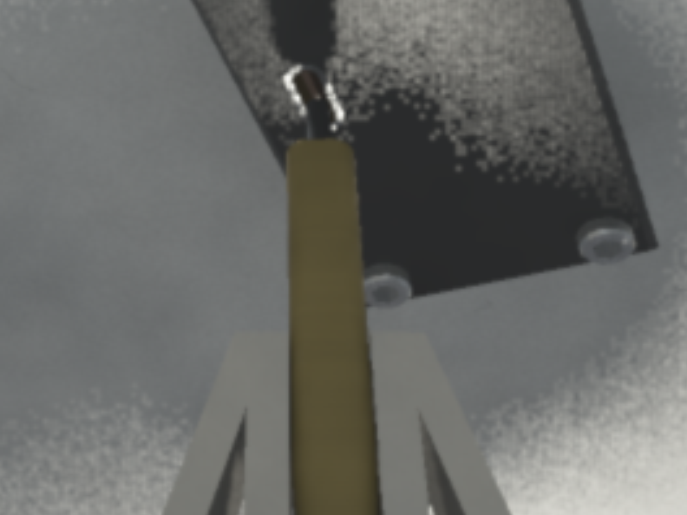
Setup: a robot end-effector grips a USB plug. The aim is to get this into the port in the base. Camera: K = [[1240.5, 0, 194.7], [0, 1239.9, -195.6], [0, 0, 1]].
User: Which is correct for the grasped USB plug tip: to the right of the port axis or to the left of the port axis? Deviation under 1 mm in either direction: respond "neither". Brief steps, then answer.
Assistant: Tip at [318, 125], port at [314, 98]
Gap along the axis ≈ 3.0 mm
Pushed straight in, it lands at [317, 104]
Its miss has a component of 3.2 px to the right
Scale that way ≈ 9.15 px/mm
Offset = 3.2 / 9.15 = 0.3 mm
=> neither
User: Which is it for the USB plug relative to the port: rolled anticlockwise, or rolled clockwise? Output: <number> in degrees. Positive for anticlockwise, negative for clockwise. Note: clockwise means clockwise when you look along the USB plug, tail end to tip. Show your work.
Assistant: Across its tip, its midline runs from [306, 125] to [330, 125]
Matched to the port, that would run from [307, 128] to [329, 122]
So it's rolled about 18° clockwise
=> -18
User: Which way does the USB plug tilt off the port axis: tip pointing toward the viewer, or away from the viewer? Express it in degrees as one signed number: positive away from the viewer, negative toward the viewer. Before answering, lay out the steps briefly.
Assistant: If it were straight, the USB plug would be seen about 47° from end-on
It's seen about 45° from end-on
Its tail end leans 47 - 45 = 2° toward the viewer, so its tip points away from the viewer
=> 2
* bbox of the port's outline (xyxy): [291, 69, 336, 125]
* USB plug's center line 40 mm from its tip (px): [335, 487]
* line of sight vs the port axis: 46°
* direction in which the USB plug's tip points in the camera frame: [0.05, -0.50, 0.86]
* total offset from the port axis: 1.1 mm
